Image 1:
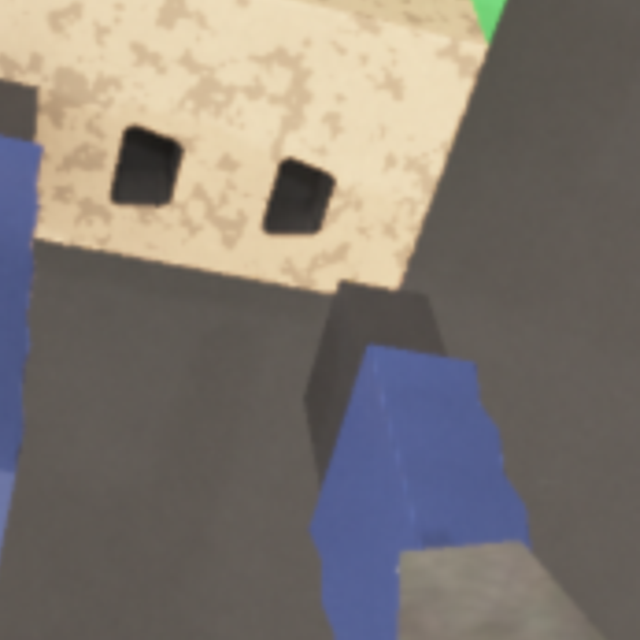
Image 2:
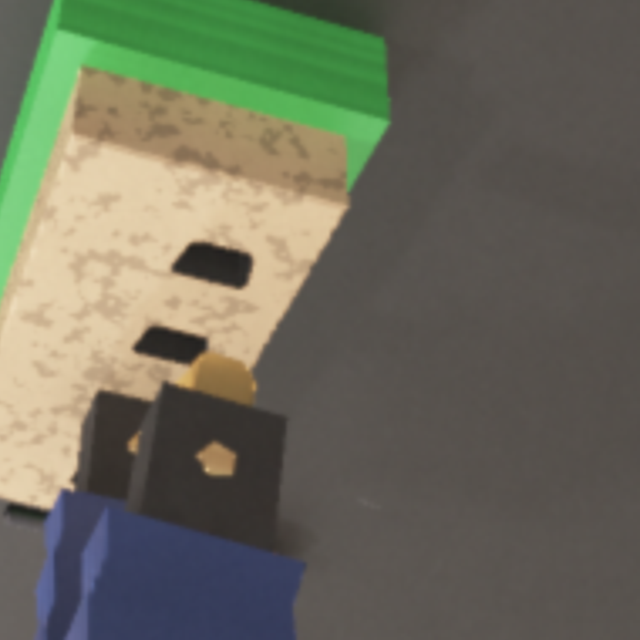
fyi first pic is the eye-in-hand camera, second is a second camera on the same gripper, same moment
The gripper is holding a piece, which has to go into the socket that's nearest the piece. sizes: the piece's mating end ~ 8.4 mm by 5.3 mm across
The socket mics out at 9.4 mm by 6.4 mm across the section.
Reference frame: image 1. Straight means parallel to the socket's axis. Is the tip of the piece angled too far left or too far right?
Too far left

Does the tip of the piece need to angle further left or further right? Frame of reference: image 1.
Further right

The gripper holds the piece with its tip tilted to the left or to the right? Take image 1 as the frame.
The tip is tilted to the left.

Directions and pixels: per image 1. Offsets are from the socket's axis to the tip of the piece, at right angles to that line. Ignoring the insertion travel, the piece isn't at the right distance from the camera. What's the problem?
It's too far from the camera.

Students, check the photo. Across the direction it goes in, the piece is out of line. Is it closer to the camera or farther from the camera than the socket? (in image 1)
Farther

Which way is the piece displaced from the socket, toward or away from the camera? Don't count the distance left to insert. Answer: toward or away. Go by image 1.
away

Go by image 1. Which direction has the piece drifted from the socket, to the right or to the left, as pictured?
It has drifted to the right.

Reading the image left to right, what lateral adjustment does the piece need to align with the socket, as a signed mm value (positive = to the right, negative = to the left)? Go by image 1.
-4 mm

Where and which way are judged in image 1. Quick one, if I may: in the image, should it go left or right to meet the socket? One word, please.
left

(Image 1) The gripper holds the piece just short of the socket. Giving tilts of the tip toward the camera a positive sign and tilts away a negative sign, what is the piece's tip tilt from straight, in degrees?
-4°

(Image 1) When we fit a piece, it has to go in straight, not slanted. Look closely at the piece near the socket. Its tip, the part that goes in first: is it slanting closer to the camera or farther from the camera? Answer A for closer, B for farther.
B
